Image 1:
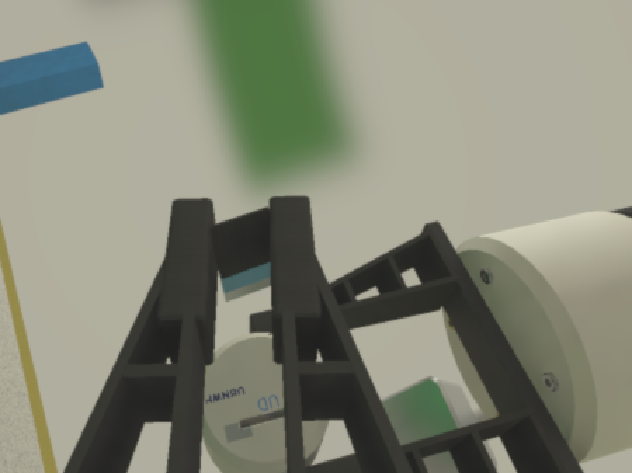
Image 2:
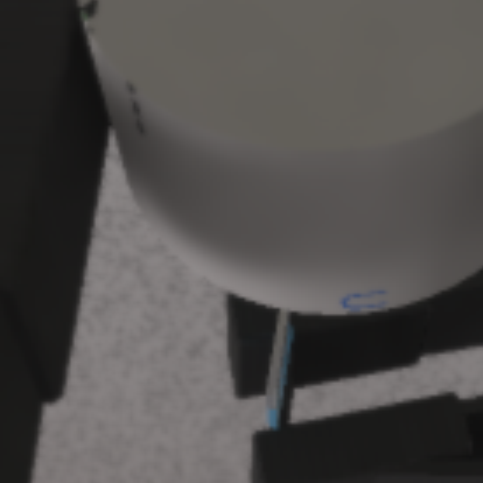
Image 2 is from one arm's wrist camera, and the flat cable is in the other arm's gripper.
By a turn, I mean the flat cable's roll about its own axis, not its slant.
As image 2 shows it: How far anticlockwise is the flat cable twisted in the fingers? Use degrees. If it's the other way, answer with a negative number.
-20.1
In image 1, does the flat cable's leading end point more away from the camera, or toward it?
away
